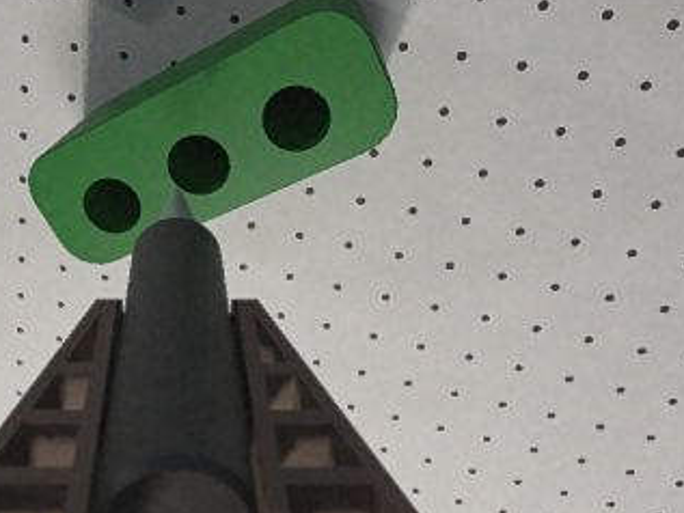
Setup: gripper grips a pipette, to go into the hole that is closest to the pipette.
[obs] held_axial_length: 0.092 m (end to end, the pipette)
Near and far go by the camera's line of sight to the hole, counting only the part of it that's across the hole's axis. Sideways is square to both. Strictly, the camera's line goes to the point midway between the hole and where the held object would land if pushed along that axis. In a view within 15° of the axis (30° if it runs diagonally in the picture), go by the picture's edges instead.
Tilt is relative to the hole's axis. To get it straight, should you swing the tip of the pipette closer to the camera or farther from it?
closer
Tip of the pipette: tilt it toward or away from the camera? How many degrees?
Toward, 8°
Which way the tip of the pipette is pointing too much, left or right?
It points too much to the left.
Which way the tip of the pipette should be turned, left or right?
It should be turned to the right.
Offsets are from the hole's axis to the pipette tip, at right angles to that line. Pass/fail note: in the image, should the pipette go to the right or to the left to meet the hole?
To the right
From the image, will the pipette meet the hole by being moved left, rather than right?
No
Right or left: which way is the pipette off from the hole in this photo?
It's off to the left.
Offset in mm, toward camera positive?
-1 mm
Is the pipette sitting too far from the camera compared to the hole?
Yes
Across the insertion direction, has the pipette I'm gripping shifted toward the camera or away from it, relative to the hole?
It has shifted away from the camera.
